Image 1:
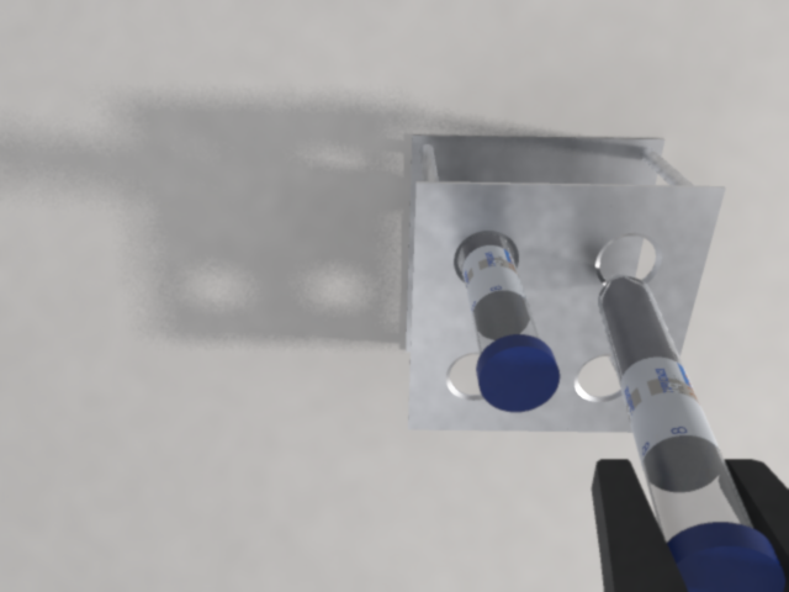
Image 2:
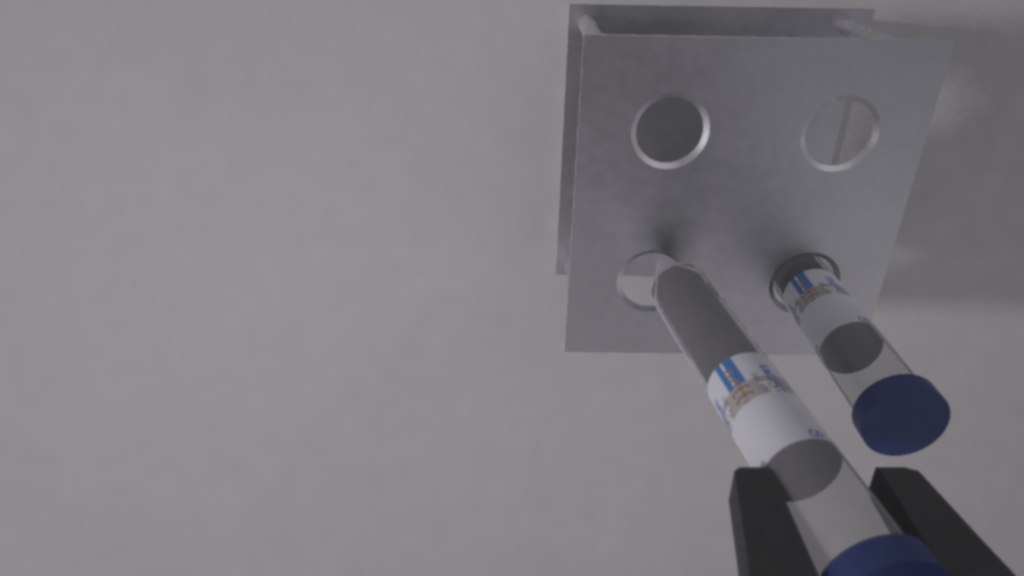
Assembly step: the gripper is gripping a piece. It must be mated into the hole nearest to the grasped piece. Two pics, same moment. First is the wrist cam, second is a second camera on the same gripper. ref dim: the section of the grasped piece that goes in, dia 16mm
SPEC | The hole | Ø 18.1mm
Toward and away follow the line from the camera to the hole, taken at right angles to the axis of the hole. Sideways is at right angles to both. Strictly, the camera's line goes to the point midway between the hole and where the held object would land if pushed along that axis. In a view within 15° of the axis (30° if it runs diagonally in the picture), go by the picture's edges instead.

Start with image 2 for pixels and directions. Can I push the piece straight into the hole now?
Not yet. Tilt the piece's tail end 7 degrees left and 3 degrees toward the camera, pivoting on its tip. Shift the piece 0.47 cm left and 0.39 cm away from the camera. Then slide it straight in.
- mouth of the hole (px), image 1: (628, 262)
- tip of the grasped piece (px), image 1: (617, 278)
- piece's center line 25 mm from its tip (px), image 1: (631, 317)
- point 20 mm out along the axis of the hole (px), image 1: (649, 292)
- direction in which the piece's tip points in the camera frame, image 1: [0.13, -0.48, 0.87]
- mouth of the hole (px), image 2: (651, 281)
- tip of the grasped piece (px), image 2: (663, 265)
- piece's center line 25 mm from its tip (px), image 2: (692, 309)
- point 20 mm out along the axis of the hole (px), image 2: (663, 316)
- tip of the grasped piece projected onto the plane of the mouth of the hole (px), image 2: (663, 265)
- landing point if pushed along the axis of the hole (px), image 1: (616, 277)
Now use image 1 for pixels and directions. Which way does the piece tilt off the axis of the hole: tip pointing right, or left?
right
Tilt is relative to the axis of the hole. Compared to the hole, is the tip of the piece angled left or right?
Right.
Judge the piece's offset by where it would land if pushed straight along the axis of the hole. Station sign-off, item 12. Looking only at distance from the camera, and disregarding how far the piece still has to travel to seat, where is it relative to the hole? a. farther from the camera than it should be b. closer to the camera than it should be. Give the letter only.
a
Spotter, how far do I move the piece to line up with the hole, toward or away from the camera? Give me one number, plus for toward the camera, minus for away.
+2.6 mm
